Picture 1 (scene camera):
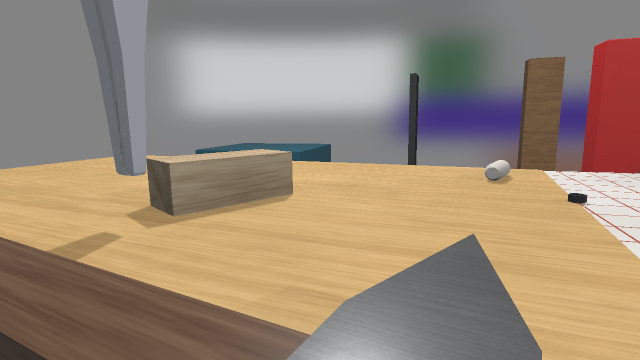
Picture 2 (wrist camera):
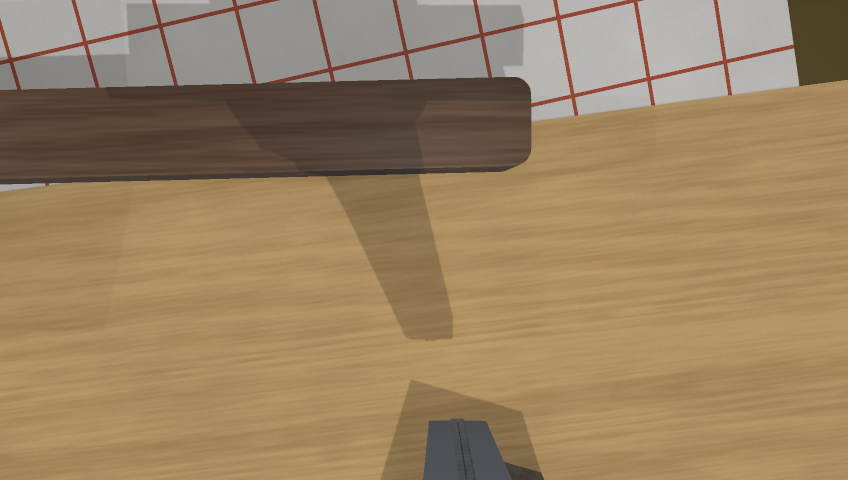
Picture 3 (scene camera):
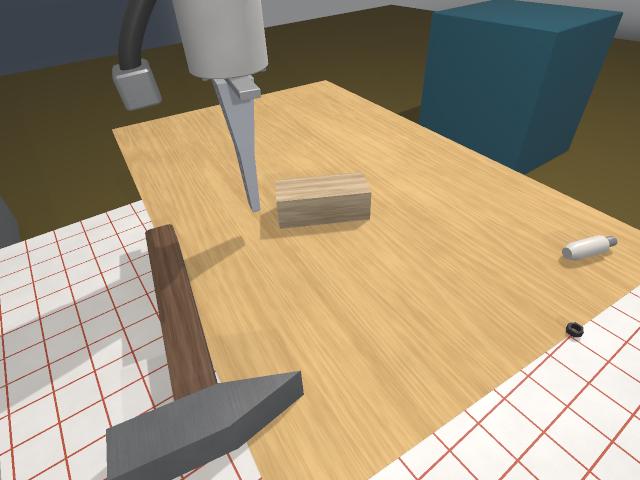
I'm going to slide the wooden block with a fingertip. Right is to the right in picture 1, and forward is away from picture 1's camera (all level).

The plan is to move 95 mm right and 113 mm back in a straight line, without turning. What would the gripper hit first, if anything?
Nothing
